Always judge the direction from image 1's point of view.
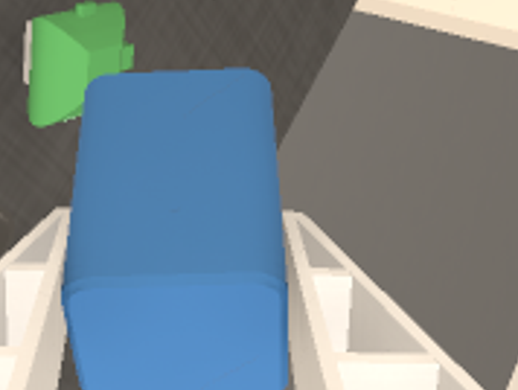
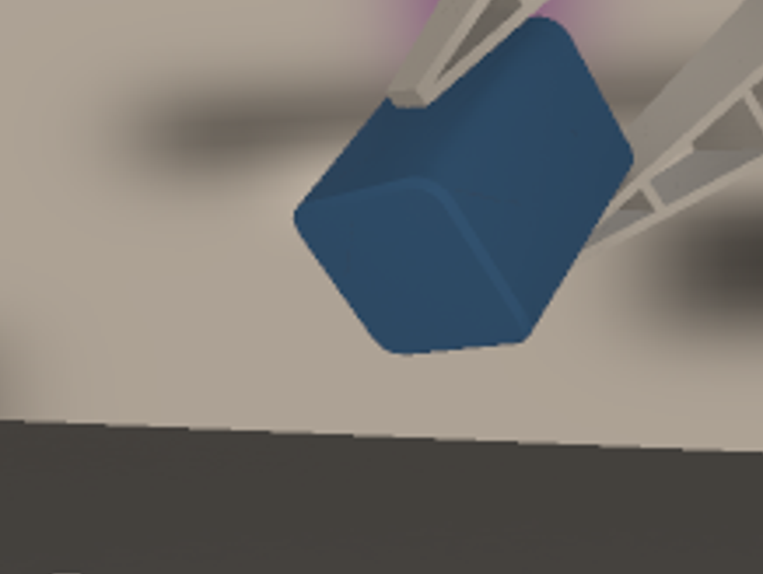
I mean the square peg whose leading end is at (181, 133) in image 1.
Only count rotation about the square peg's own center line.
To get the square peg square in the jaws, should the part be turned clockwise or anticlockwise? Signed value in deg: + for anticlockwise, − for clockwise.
-4
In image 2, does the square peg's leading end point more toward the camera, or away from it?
Toward
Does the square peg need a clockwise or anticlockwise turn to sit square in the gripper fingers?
Clockwise
